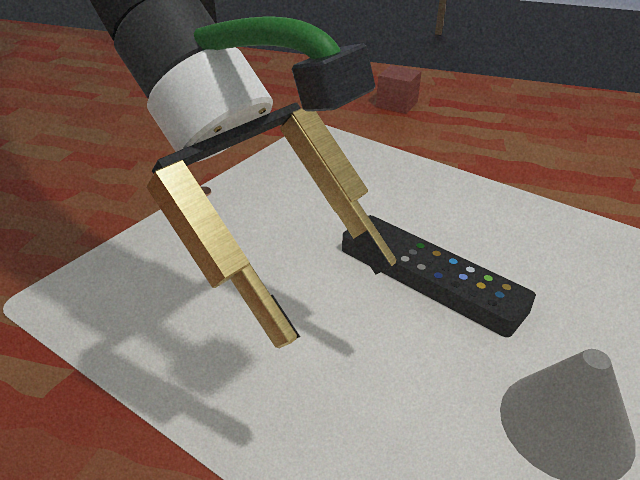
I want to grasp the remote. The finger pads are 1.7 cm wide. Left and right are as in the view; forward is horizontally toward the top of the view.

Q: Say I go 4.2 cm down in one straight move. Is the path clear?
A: Yes.
